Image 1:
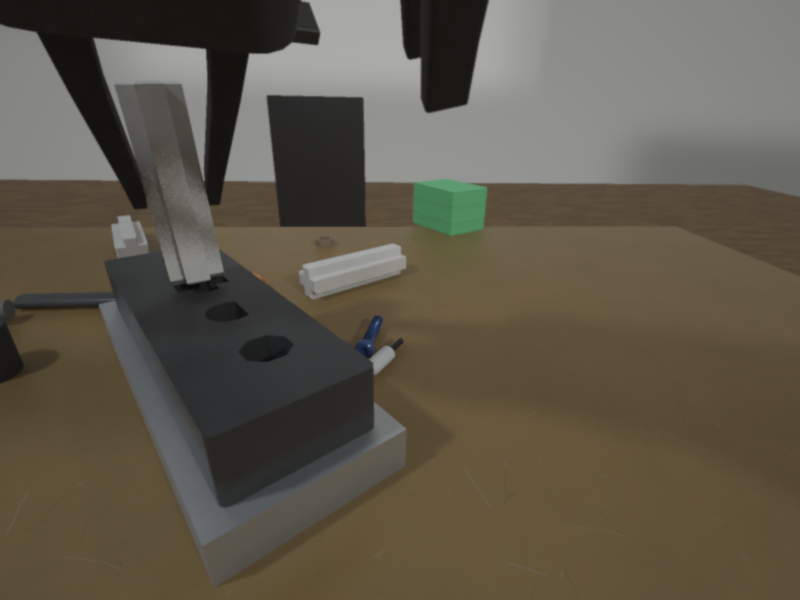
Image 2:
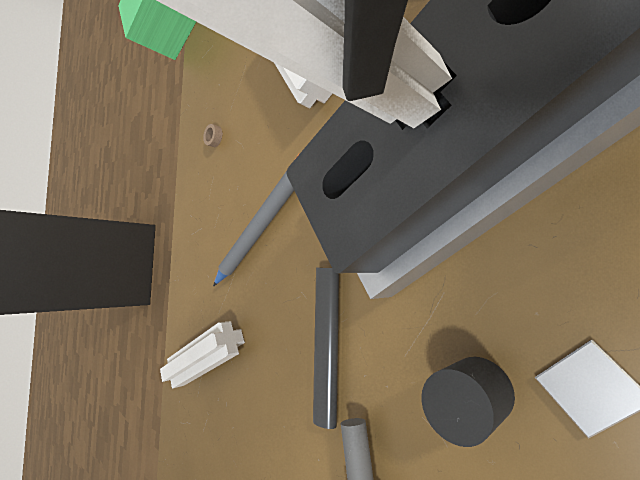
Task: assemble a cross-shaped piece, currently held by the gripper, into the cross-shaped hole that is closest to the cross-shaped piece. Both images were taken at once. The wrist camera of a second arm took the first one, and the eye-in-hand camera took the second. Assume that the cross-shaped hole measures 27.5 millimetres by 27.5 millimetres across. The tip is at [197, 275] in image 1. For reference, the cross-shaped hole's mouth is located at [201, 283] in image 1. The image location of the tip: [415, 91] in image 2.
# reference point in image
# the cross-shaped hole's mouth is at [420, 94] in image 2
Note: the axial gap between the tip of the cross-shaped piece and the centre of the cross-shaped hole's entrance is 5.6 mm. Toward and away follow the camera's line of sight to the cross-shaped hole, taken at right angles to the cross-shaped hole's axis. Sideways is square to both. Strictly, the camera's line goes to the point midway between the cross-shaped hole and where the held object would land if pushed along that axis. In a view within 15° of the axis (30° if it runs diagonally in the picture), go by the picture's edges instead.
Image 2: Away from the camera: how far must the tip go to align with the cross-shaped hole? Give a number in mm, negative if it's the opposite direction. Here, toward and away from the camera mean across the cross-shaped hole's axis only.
1.1
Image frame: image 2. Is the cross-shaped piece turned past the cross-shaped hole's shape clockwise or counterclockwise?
clockwise
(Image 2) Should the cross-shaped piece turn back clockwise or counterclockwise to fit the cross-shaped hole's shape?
counterclockwise
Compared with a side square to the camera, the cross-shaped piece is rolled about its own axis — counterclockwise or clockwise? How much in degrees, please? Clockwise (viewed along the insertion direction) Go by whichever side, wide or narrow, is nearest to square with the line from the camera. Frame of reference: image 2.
22.5 degrees clockwise
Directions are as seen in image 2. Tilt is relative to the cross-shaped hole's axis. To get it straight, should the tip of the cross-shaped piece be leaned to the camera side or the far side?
Lean it 2.3° to the camera side.
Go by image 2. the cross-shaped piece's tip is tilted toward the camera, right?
no
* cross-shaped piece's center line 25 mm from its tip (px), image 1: [186, 232]
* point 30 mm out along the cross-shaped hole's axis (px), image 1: [191, 232]
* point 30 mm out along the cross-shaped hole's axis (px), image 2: [379, 62]
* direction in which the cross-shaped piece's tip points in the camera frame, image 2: [0.66, 0.03, 0.75]
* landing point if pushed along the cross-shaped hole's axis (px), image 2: [421, 96]
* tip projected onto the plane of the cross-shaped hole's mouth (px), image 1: [199, 284]
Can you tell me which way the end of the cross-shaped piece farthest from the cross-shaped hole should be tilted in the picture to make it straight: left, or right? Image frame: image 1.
Right
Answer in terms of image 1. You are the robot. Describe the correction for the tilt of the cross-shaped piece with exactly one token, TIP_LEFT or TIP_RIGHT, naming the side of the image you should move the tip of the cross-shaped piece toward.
TIP_LEFT
